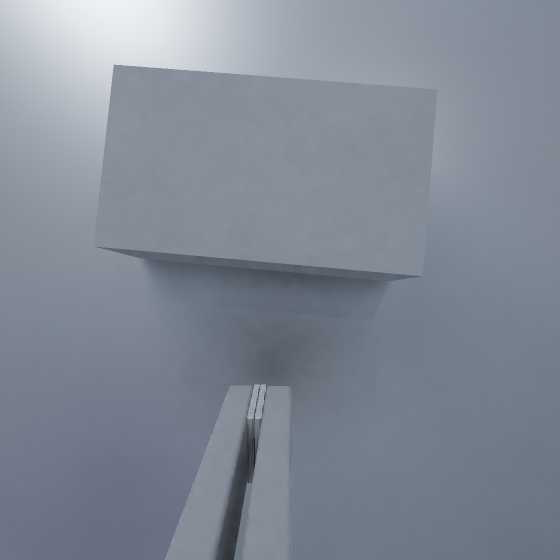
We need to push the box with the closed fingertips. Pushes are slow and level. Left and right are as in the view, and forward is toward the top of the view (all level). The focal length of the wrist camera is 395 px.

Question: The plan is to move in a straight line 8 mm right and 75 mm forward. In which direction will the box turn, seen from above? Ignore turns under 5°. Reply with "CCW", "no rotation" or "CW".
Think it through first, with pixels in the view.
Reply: The push goes from (260, 412) to (283, 198).
In the view, it goes mostly up.
The center of mass is at (268, 185). Projected to the push's height, it's at (265, 173).
The push's line passes right of the center of mass.
Pushing up, right of the center of mass, turns it counterclockwise.
Answer: CCW

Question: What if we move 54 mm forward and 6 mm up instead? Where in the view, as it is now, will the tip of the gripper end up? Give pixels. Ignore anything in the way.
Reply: (259, 255)
